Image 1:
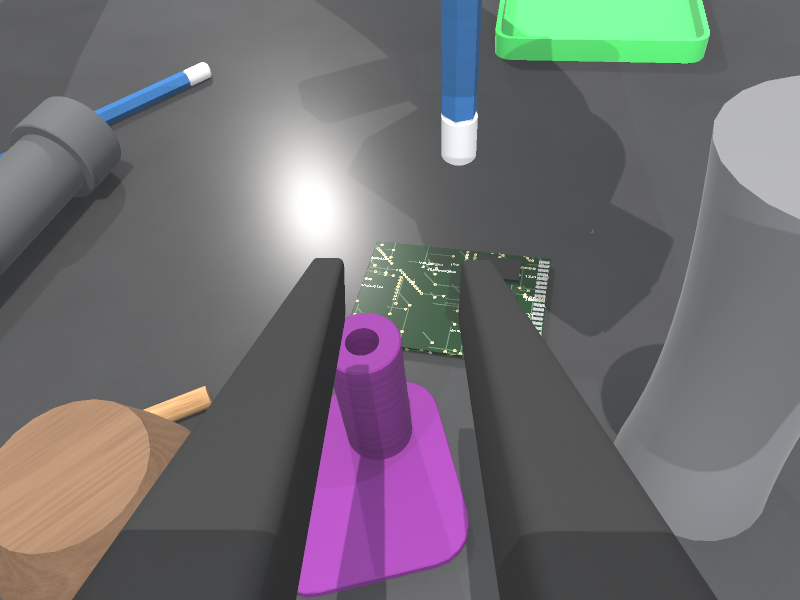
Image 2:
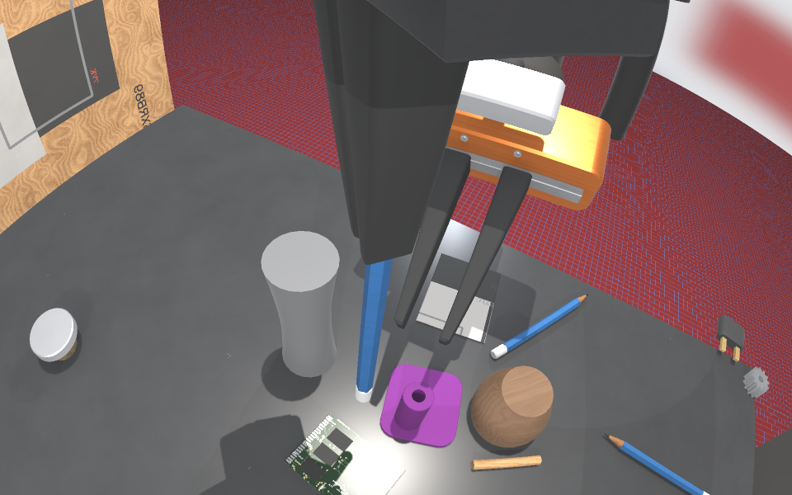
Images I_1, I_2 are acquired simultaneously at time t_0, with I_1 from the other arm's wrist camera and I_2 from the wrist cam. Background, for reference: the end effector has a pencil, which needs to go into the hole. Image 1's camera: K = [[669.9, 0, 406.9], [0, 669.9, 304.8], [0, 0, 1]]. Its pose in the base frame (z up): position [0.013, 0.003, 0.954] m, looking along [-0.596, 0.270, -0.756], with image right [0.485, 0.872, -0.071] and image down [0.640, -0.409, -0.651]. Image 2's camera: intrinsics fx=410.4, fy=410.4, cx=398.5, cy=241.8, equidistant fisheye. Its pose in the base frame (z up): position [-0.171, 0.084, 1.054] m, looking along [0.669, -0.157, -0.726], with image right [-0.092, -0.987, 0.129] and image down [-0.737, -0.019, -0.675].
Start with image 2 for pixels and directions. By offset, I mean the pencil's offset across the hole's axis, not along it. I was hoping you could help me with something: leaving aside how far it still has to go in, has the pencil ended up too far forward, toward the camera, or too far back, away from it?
forward

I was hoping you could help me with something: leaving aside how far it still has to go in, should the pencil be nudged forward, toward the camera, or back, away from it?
back

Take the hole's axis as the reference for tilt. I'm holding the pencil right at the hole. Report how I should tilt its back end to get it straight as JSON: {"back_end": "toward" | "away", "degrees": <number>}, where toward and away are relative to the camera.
{"back_end": "toward", "degrees": 2.2}

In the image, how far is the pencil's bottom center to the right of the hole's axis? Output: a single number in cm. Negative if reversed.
-2.88

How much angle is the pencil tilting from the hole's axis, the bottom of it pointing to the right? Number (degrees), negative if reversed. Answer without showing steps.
1.3
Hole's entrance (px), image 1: (362, 341)
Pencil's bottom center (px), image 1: (458, 157)
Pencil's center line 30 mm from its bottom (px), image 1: (461, 36)
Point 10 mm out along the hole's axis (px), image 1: (356, 315)
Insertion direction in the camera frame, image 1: [0.07, 0.65, 0.76]
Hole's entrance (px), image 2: (418, 395)
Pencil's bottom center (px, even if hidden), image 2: (363, 396)
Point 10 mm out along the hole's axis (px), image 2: (421, 389)
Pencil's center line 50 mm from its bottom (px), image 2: (368, 346)
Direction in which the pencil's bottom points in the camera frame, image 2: [-0.12, 0.71, 0.70]
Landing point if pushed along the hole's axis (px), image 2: (360, 416)
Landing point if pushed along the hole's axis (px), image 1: (460, 257)

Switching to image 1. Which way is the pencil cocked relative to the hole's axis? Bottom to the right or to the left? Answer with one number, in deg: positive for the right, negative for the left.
-1.4
